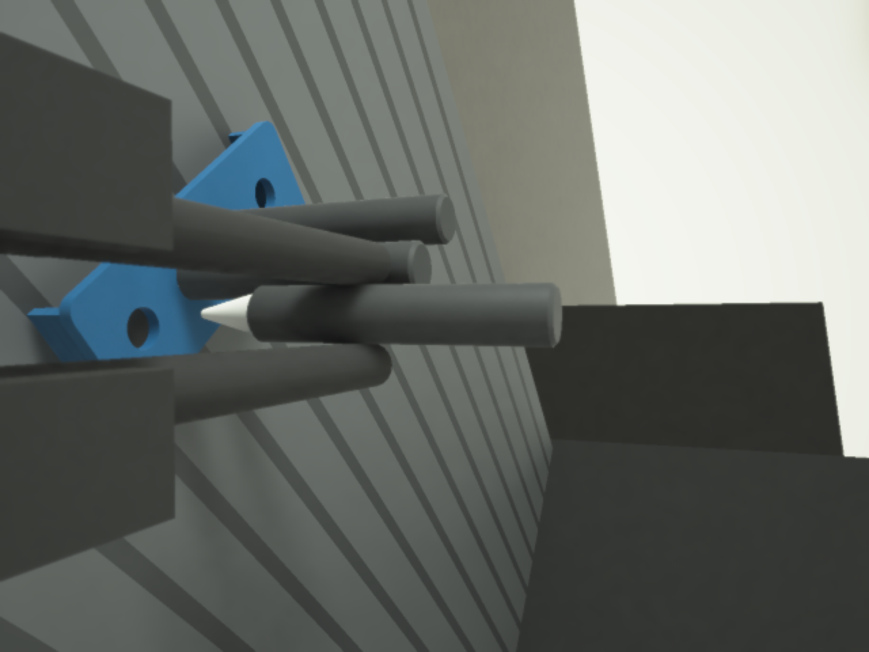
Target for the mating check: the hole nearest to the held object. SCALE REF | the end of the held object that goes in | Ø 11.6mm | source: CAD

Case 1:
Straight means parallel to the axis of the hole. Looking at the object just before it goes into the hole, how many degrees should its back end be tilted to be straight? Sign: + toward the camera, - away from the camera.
+3°

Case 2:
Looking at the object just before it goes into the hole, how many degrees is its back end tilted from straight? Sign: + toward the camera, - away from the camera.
-3°

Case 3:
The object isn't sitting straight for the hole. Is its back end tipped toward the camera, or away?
Away

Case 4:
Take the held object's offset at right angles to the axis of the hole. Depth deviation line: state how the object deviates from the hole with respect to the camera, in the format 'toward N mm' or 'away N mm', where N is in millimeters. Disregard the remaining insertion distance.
toward 0.8 mm

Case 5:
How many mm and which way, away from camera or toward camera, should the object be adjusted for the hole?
0.8 mm away from the camera.

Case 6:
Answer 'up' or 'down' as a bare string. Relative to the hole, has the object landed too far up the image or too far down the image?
up

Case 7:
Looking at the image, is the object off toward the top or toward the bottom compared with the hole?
It's off toward the top of the image.
